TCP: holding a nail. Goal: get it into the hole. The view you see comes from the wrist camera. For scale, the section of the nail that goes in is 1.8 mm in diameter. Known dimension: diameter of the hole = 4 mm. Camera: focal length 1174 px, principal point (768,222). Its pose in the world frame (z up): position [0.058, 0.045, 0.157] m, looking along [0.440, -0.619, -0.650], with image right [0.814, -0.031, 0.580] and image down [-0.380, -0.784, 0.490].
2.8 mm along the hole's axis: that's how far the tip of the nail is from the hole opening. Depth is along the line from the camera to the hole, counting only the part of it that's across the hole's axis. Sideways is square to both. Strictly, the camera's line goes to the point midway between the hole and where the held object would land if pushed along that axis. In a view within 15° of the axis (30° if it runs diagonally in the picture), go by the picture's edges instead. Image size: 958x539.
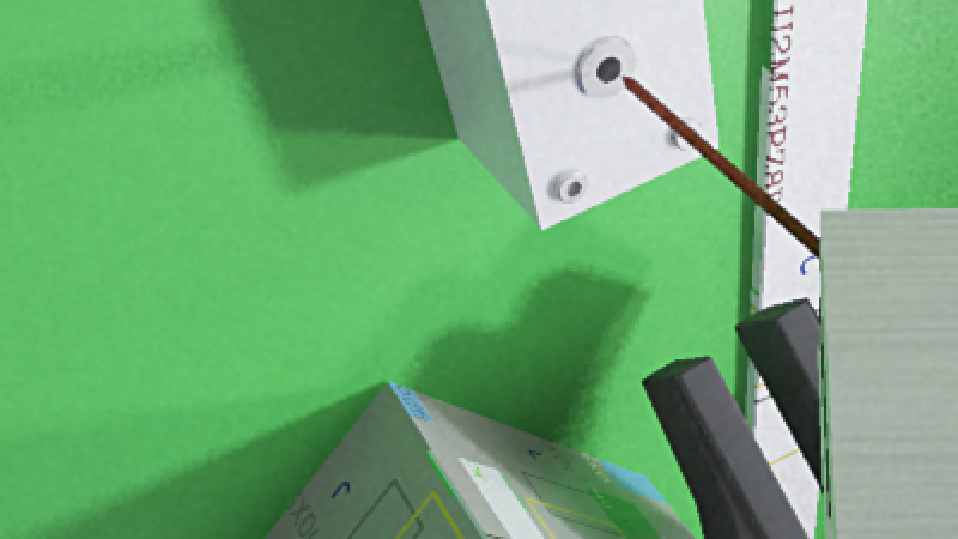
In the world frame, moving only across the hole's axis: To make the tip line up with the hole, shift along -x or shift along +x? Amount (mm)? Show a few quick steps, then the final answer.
Move down in the image ≈ 0.5 mm, along [-0.80, -0.60, 0.00]
Move farther from the camera ≈ 0.0 mm, along [0.60, -0.80, 0.00]
x: 0.5 × -0.8 + 0.0 × 0.6 = -0.4 mm
Answer: 0.4 mm -x
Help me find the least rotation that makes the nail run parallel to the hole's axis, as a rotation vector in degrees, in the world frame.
[4, 4, 0]
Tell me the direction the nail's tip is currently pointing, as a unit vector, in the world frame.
[0.07, -0.07, -0.99]
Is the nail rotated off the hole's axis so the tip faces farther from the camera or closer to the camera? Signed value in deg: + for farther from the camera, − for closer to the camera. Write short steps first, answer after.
Tip at (621,76)
30 mm back along its center line: (731,171)
If it were straight, that would be at (748,179)
The difference has a component of 17.4 px closer to the camera
At about 5.83 px/mm, that's 17.4 / 5.83 = 3.0 mm
Its back end leans asin(3.0 / 30) = 6° that way, so its tip points farther from the camera
Answer: 6
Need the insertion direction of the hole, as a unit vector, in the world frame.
[0.00, 0.00, -1.00]
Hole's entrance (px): (609,70)
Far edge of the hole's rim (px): (617,77)
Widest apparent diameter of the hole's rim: 29 px
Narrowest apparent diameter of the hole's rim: 23 px
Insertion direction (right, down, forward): [-0.58, -0.49, 0.65]
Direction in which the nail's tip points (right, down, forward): [-0.52, -0.46, 0.72]
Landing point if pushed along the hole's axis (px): (611,67)
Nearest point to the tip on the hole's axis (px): (619,78)
